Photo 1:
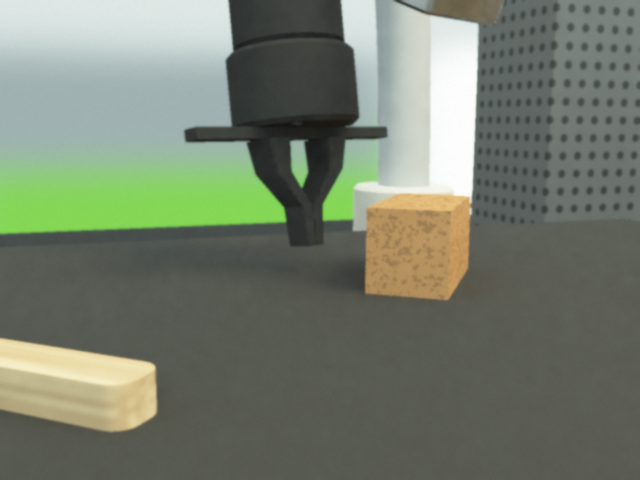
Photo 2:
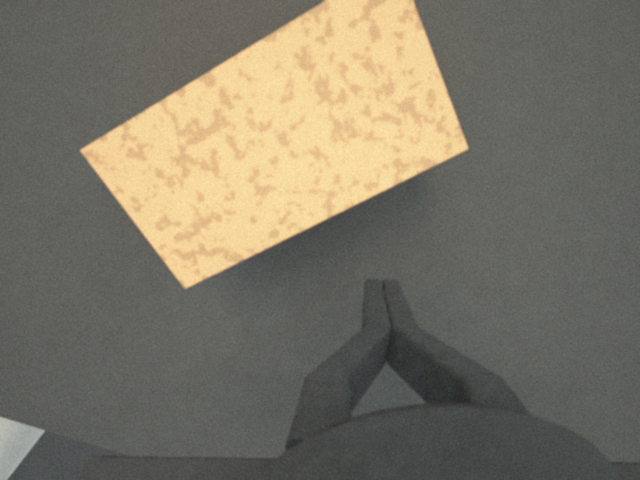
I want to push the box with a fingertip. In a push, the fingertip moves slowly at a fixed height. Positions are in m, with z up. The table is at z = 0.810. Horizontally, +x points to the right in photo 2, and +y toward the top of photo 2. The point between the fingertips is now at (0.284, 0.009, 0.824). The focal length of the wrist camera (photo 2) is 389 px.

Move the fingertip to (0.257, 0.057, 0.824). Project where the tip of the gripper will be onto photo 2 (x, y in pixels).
(291, 145)

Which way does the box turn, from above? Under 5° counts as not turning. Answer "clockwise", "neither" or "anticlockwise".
neither
